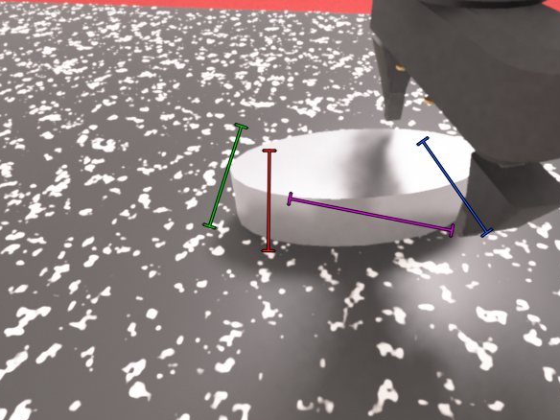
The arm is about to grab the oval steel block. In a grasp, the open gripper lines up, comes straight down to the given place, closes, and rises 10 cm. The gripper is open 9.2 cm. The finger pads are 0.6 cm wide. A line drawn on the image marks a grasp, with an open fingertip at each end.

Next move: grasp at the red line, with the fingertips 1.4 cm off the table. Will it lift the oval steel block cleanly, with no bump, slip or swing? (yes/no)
no
